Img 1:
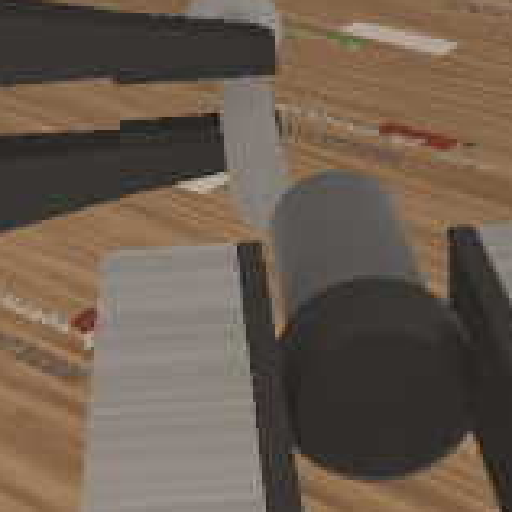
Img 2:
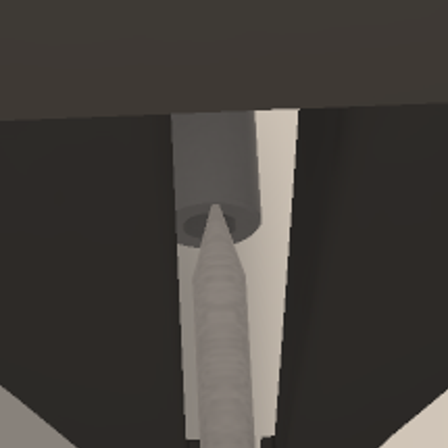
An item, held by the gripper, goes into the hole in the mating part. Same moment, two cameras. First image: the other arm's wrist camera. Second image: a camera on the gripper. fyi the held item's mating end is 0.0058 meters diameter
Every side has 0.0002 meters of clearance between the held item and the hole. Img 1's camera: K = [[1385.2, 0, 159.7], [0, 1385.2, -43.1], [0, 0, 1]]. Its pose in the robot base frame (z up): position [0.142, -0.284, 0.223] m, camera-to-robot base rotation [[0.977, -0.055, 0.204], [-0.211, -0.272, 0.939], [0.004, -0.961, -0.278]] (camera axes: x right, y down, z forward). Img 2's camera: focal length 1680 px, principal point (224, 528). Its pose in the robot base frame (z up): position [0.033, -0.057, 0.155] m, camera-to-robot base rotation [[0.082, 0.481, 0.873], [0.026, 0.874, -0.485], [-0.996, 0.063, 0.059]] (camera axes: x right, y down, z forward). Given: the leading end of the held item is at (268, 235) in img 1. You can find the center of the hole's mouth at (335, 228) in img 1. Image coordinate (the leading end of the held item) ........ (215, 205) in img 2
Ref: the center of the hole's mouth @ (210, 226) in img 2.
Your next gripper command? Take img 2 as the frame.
Shift the item 0.7 mm to the left and 5.9 mm away from the viewer. Then slide it straight in.
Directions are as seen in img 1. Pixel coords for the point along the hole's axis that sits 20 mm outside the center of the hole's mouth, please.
(311, 139)
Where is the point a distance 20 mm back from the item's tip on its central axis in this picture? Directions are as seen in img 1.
(252, 145)
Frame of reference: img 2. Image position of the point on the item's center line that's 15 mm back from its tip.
(221, 332)
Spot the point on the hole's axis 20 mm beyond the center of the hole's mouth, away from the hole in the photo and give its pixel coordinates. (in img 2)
(218, 391)
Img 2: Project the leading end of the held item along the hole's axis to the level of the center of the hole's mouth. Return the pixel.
(215, 200)
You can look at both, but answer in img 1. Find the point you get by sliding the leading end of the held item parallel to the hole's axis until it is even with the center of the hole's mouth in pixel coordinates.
(268, 238)
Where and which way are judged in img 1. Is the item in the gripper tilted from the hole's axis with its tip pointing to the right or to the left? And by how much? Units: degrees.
0.3° right
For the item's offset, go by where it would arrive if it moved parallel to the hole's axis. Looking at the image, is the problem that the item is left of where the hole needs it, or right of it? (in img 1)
It's left of it.
